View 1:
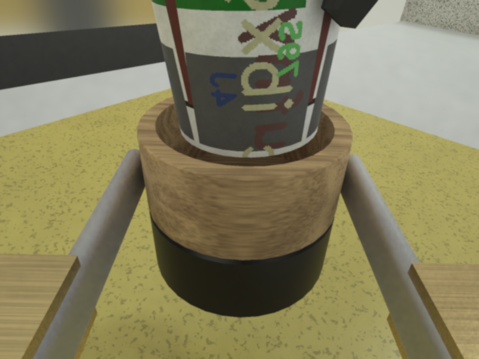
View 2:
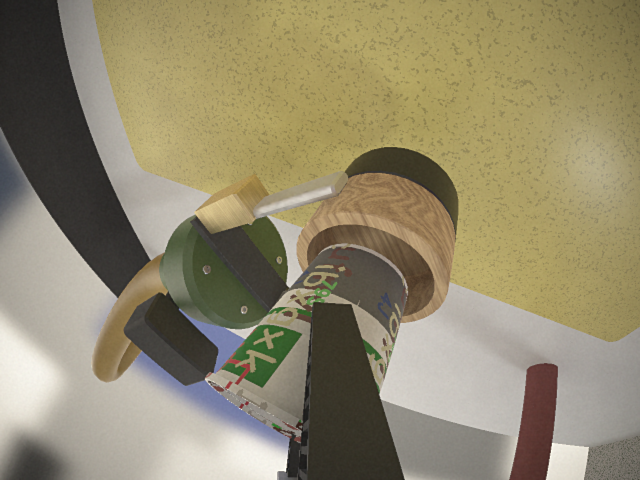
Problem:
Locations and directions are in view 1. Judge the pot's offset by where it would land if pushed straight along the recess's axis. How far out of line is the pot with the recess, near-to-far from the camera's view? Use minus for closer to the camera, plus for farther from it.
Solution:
-3 mm
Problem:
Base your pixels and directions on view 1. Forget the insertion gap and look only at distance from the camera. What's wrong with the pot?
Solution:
Too close to the camera.
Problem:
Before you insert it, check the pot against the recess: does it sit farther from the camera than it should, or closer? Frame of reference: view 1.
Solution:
Closer
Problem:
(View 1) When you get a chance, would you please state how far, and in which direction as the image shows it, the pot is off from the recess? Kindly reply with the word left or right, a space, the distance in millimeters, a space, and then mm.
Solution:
right 1 mm
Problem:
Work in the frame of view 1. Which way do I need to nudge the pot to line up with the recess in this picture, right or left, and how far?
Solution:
Left, 1 mm
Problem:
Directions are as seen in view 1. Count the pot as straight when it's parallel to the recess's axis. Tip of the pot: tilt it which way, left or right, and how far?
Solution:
2.4° to the left
